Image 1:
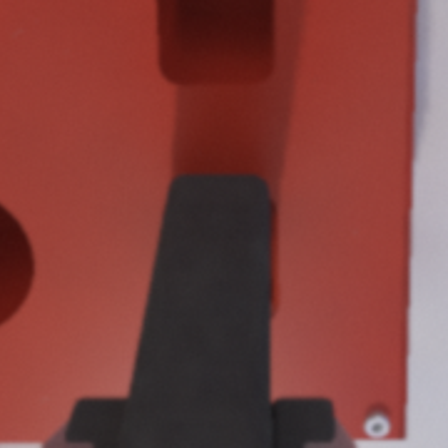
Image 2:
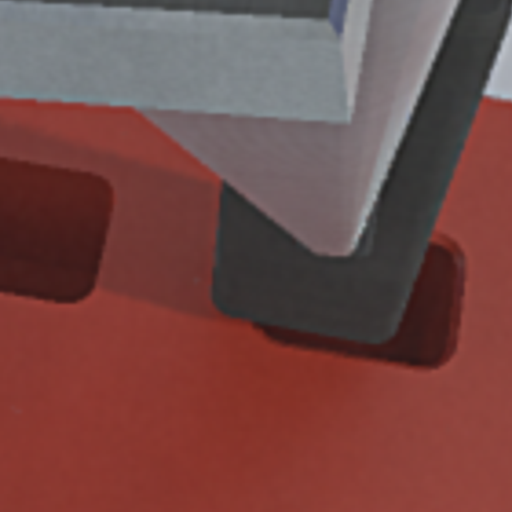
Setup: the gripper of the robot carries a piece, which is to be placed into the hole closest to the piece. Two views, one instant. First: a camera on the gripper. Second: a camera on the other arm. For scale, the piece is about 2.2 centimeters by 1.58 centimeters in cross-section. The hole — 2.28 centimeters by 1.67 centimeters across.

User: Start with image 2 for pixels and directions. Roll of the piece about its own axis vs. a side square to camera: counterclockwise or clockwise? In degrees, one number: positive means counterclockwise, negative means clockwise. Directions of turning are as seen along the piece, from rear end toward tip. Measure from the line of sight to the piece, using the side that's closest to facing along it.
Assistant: 2
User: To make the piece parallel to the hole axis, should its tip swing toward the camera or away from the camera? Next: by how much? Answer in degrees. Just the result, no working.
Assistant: 0°
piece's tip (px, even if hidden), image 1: (219, 232)
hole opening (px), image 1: (221, 260)
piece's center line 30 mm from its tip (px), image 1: (206, 387)
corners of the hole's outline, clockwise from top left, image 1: (167, 196), (272, 195), (273, 321), (172, 322)
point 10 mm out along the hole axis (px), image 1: (218, 304)
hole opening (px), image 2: (358, 287)
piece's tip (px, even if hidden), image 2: (309, 274)
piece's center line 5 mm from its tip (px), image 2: (314, 255)
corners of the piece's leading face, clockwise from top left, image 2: (238, 210), (399, 239), (384, 341), (217, 309)
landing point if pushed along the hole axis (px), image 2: (308, 279)
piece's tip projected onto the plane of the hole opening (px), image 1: (219, 227)
